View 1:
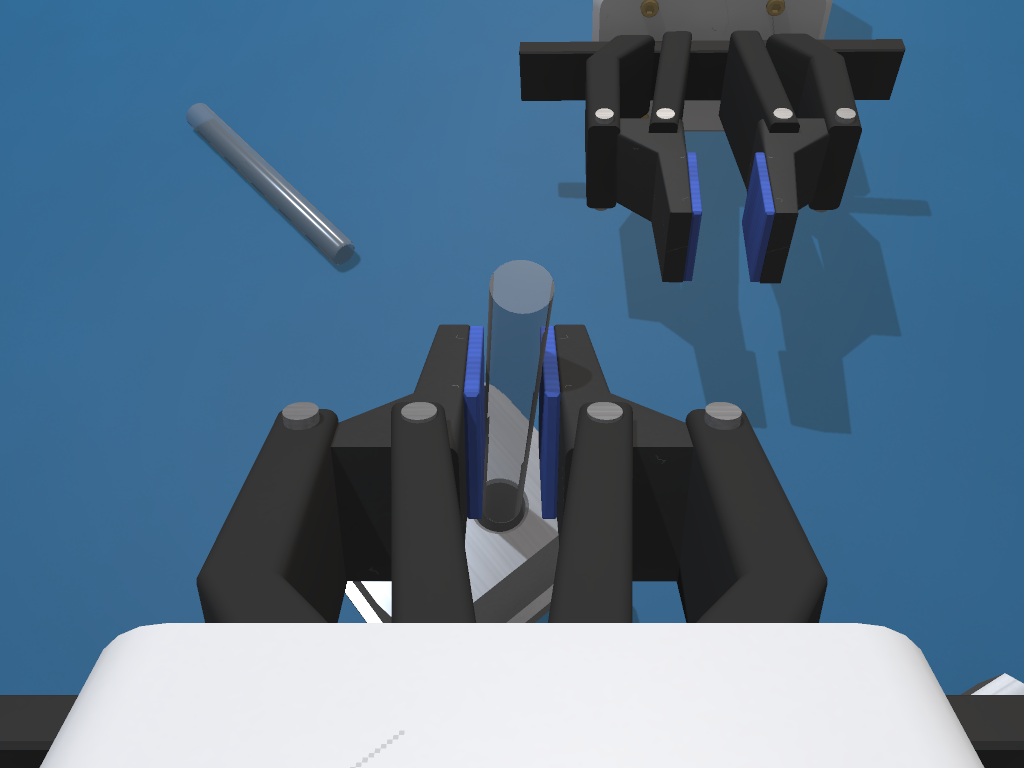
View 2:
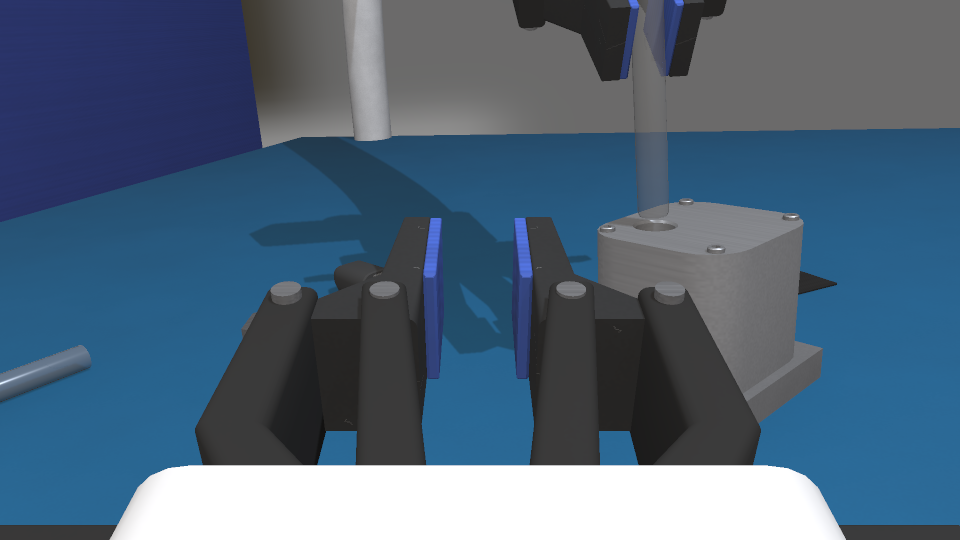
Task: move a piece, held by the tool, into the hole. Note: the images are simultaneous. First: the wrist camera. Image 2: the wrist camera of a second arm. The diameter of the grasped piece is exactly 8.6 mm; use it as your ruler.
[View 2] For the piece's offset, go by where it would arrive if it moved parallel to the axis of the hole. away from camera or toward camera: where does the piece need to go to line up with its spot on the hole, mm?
toward camera, 1 mm

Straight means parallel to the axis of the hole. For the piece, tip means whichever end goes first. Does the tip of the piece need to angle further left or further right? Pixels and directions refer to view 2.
Further left
